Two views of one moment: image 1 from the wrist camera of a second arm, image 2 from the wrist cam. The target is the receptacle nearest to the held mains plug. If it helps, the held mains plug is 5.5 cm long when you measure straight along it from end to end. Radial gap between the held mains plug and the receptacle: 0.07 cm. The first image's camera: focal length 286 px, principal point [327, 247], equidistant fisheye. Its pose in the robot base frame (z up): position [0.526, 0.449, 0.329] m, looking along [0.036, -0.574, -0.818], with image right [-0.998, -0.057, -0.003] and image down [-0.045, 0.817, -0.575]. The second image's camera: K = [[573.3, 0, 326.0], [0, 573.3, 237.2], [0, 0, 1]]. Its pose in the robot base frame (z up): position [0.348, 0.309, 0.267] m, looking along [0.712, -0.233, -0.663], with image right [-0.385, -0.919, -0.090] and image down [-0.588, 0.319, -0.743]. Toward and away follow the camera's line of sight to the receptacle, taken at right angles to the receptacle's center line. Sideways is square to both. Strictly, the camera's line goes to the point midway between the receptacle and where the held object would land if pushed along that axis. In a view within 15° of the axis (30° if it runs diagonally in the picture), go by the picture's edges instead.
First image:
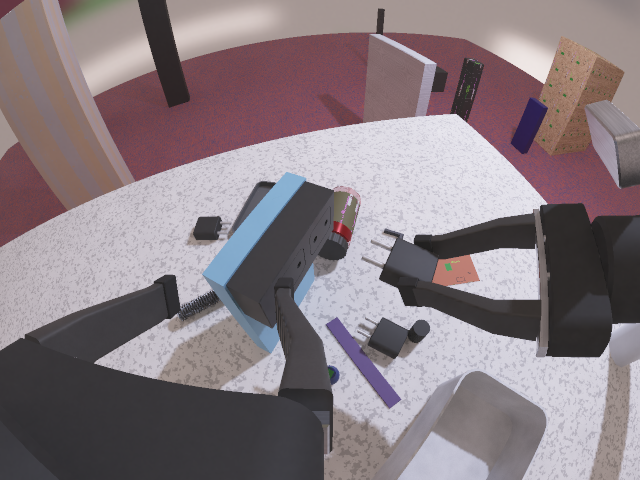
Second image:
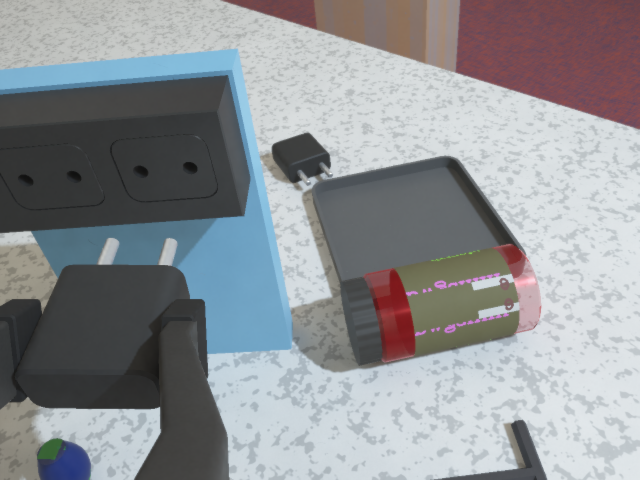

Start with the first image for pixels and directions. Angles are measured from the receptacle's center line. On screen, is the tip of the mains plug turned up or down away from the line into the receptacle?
up

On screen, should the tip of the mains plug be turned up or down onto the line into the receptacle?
down

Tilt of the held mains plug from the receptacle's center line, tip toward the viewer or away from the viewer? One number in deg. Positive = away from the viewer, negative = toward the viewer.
-2

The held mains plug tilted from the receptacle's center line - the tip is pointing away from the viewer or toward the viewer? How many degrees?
toward, 2°

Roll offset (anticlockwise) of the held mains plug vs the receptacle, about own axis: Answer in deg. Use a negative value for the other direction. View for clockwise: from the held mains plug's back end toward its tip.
-5

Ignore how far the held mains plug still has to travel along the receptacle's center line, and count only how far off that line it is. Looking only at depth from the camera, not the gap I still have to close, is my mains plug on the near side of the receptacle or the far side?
It's on the far side.

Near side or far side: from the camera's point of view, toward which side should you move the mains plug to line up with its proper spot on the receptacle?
Near side
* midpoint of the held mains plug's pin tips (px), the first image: [366, 248]
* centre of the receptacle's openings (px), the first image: [320, 230]
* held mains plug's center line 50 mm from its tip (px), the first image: [425, 274]
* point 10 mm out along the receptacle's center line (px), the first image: [331, 235]
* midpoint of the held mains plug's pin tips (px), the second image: [142, 241]
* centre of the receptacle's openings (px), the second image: [165, 169]
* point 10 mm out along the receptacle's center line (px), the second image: [159, 185]
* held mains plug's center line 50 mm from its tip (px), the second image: [97, 375]
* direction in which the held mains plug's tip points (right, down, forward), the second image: [0.01, -0.70, 0.71]
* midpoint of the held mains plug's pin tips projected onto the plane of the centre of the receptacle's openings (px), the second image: [167, 171]
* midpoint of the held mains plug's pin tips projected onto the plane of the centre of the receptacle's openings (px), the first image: [321, 230]
